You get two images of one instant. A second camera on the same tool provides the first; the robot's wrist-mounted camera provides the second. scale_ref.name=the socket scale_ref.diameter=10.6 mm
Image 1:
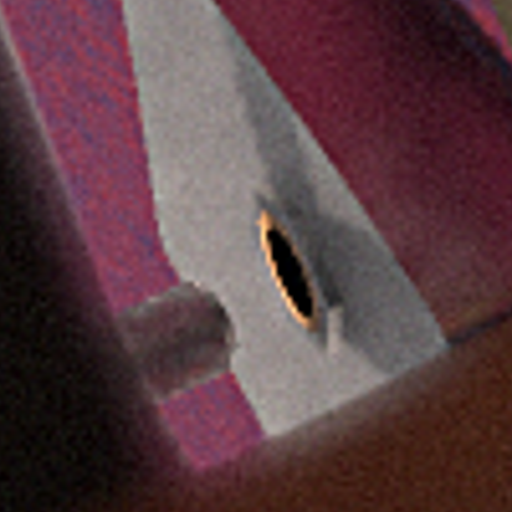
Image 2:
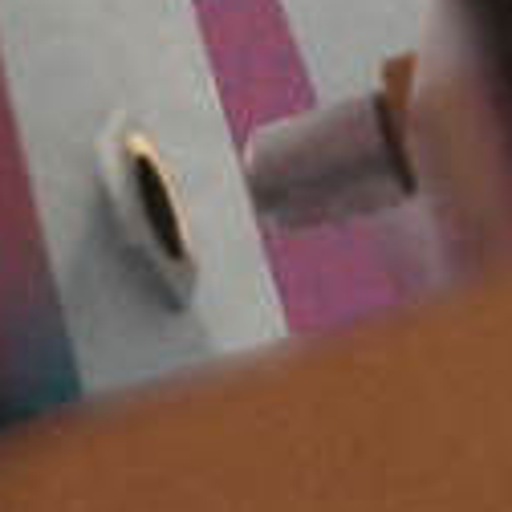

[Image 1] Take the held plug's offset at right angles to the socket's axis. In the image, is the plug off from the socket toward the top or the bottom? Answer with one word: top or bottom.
bottom

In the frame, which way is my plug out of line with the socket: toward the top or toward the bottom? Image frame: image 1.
bottom

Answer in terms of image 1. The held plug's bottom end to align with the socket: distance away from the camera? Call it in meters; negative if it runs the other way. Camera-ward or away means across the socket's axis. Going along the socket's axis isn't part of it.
+0.0036

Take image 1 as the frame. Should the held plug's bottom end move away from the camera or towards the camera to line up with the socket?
Away

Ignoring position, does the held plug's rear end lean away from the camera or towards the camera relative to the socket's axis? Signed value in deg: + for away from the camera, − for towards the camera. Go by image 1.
-2
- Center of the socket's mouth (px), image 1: (289, 272)
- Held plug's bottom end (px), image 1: (221, 319)
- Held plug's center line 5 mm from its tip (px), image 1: (178, 339)
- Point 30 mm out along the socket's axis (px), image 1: (37, 384)
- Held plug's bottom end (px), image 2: (258, 189)
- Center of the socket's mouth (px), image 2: (159, 206)
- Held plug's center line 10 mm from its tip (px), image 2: (366, 154)
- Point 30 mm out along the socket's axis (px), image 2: (473, 95)
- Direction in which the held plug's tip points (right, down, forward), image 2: [-0.94, 0.34, 0.09]
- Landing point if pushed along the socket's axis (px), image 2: (154, 225)
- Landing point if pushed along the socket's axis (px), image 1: (303, 282)
